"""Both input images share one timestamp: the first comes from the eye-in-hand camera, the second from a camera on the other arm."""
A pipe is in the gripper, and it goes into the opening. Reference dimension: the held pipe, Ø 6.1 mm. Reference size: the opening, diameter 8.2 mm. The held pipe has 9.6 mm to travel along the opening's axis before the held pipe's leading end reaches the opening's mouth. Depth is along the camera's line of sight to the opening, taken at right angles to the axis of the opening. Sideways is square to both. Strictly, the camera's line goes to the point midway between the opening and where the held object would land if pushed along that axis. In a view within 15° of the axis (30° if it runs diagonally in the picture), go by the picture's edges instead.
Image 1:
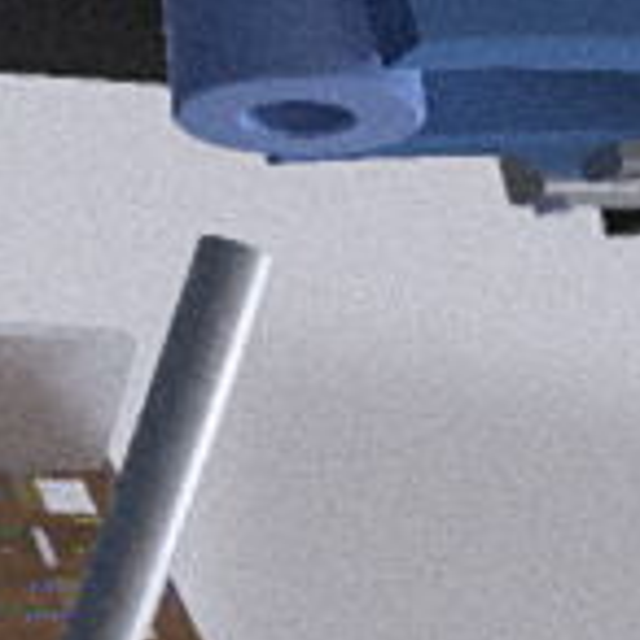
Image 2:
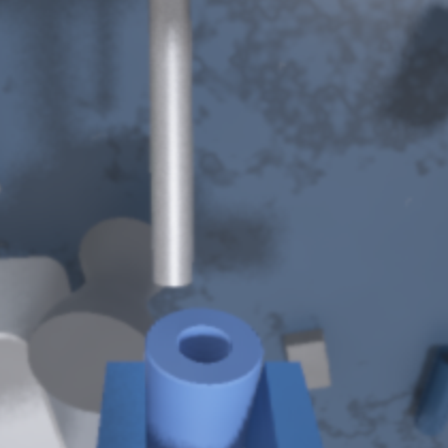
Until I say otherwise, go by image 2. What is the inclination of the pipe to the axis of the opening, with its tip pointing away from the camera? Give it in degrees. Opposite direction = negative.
-19

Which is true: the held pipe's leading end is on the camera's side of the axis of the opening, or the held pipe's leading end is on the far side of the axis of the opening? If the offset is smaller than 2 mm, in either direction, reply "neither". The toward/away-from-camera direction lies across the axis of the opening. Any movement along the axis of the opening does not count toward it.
far side

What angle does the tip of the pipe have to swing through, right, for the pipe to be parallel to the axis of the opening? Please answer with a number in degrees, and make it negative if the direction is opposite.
-4

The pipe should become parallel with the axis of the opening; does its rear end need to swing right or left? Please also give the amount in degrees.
4° right
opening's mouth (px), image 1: (298, 120)
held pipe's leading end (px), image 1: (236, 252)
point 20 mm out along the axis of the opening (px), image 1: (311, 378)
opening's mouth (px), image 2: (204, 343)
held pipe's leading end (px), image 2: (172, 280)
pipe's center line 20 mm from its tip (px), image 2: (171, 149)
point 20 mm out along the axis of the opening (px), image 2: (215, 236)
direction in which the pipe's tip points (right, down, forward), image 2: [0.02, 0.94, 0.33]
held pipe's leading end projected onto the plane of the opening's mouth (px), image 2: (169, 328)
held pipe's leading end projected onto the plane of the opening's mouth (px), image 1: (229, 136)
